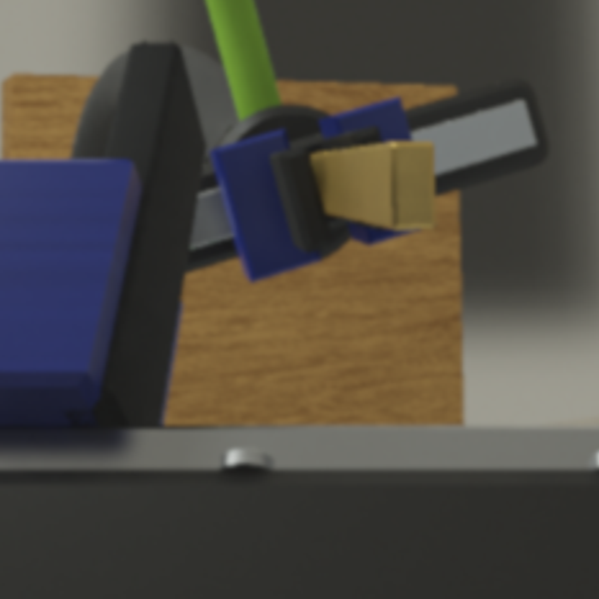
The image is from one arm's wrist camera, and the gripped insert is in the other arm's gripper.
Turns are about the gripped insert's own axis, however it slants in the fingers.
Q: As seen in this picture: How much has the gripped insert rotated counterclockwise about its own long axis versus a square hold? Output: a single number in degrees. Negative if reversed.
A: -15

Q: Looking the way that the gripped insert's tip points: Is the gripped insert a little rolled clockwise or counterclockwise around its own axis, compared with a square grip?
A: Counterclockwise
